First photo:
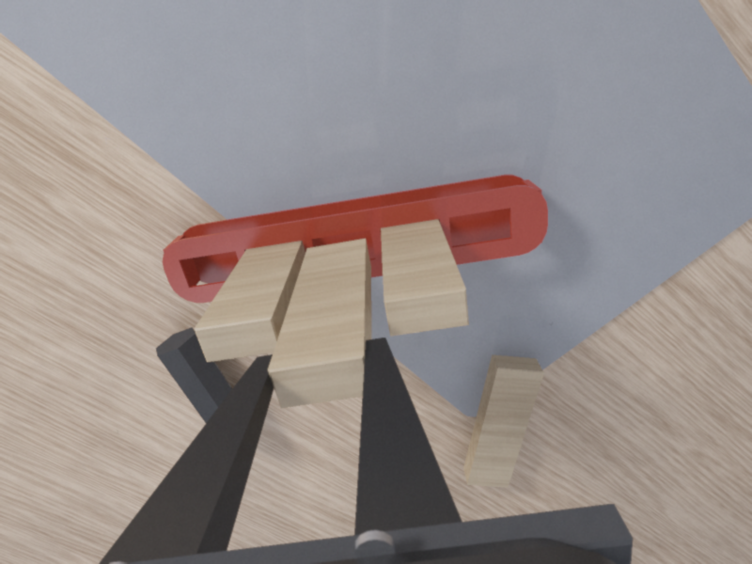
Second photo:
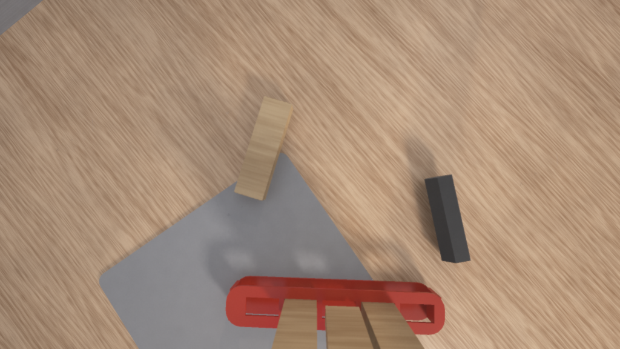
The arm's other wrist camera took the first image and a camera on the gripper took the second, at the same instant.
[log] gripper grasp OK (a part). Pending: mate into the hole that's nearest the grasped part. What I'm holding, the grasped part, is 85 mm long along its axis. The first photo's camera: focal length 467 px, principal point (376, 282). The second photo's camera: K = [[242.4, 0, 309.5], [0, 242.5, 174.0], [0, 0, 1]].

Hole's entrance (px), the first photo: (343, 249)
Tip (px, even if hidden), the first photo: (339, 256)
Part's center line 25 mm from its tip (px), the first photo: (335, 282)
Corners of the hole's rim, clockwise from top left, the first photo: (311, 239), (370, 229), (375, 259), (318, 268)
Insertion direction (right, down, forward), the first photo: [0.00, -0.43, 0.90]
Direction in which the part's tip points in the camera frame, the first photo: [-0.01, -0.43, 0.90]
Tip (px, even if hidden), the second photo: (341, 314)
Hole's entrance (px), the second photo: (339, 310)
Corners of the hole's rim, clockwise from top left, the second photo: (322, 300), (356, 301), (355, 320), (322, 318)
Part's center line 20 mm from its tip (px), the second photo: (345, 330)
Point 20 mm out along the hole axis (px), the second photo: (341, 324)
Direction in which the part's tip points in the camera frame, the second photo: [0.03, 0.05, 1.00]
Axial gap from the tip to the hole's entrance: 7.2 mm
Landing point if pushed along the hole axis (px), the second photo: (340, 309)
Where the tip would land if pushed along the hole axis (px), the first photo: (340, 250)

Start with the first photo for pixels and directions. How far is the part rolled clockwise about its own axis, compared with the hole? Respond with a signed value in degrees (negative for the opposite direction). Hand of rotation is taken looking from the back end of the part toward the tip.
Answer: -1

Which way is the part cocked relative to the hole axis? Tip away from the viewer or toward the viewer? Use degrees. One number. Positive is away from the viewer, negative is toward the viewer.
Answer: 0

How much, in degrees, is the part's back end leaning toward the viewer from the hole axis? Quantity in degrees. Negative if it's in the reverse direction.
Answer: 0

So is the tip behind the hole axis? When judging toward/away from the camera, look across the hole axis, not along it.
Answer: Yes

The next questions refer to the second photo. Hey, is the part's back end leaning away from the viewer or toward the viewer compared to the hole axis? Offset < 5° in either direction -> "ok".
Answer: ok

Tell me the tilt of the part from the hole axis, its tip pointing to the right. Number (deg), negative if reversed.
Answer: 1
